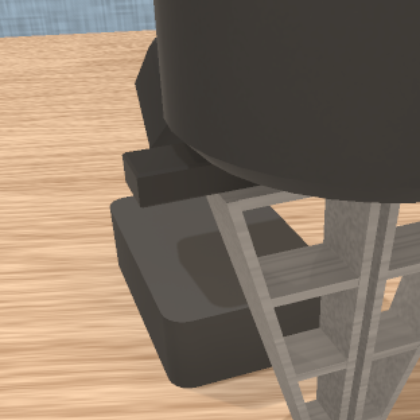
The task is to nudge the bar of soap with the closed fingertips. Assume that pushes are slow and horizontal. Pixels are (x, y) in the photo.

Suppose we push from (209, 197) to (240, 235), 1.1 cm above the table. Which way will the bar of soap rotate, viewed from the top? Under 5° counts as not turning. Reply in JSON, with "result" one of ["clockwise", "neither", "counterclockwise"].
{"result": "clockwise"}
